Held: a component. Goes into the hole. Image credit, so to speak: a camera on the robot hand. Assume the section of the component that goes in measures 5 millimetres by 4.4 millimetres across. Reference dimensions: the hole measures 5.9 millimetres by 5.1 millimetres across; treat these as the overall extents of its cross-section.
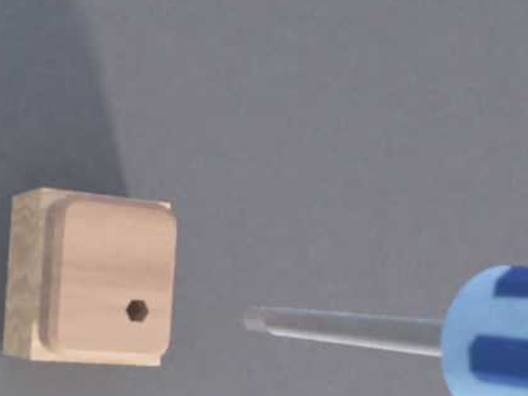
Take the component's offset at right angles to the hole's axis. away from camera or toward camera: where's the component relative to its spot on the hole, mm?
away from camera, 8 mm
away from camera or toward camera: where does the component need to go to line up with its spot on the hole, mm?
toward camera, 8 mm
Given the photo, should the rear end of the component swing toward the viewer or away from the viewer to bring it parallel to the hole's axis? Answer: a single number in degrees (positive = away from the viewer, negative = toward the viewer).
1
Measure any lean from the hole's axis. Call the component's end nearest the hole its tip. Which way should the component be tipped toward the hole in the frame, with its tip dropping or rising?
dropping
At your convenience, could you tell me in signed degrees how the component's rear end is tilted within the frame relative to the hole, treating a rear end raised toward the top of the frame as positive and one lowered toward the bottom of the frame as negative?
-2°
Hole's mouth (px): (137, 310)
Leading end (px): (252, 318)
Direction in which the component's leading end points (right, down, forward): [-0.44, -0.07, 0.90]
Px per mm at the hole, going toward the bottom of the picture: 4.4
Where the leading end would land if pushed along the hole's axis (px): (170, 314)
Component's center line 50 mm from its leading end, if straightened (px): (404, 325)
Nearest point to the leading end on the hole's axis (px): (215, 313)
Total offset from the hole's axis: 8 mm
